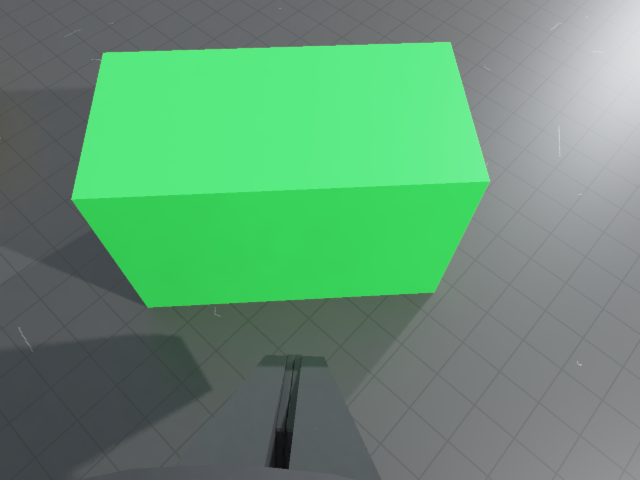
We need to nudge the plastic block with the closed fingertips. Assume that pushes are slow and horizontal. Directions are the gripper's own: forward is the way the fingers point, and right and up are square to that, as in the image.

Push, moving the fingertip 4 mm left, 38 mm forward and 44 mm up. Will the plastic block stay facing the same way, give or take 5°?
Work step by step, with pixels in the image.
The push goes from (294, 381) to (289, 200).
In the image, it goes mostly up.
The center of mass is at (286, 185).
The push's line passes through the center of mass.
Pushing up, through the center of mass, slides it with almost no turn.
Answer: Yes.

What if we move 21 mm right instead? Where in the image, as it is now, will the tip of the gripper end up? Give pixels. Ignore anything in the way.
(372, 384)

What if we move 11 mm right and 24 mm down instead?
(334, 466)

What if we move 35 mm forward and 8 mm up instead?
(300, 311)
